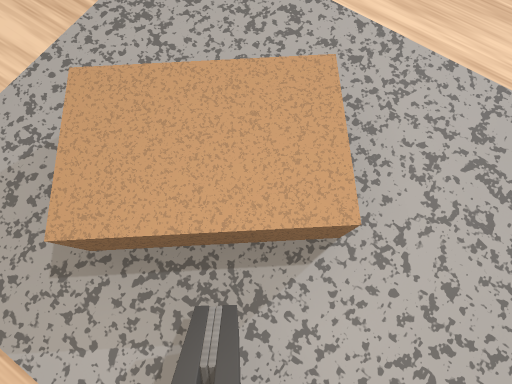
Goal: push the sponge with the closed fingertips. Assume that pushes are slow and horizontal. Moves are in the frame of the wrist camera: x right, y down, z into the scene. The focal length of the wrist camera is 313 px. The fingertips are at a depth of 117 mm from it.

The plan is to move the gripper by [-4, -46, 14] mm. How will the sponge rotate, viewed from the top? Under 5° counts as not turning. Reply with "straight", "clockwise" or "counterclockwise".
straight

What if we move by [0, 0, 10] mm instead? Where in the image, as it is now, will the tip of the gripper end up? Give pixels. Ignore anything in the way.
[220, 311]

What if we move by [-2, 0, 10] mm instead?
[214, 311]
